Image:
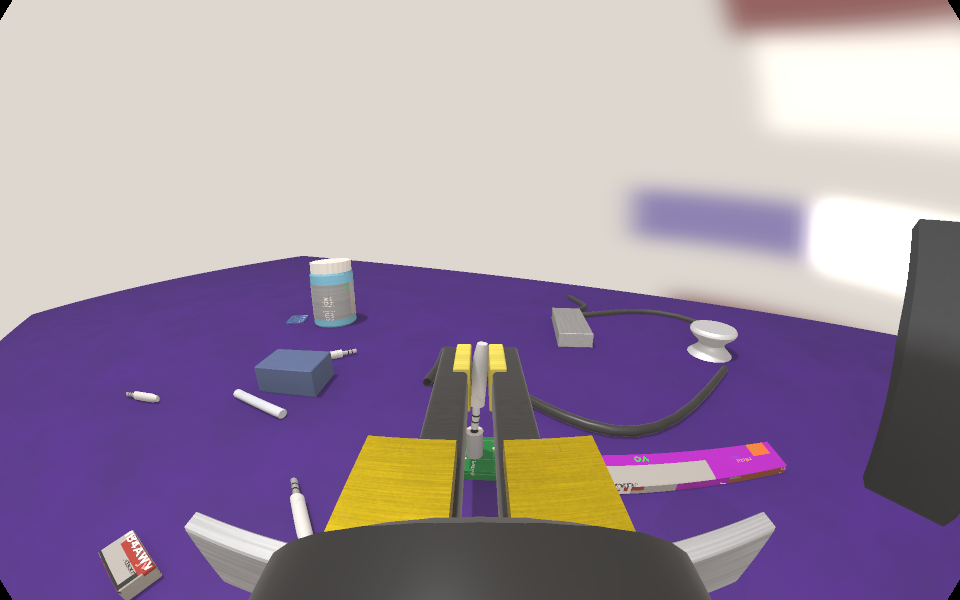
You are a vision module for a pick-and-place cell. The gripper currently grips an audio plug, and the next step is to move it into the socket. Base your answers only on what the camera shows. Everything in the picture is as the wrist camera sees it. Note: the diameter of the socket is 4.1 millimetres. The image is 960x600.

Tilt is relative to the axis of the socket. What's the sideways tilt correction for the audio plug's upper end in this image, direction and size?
Left, 5°
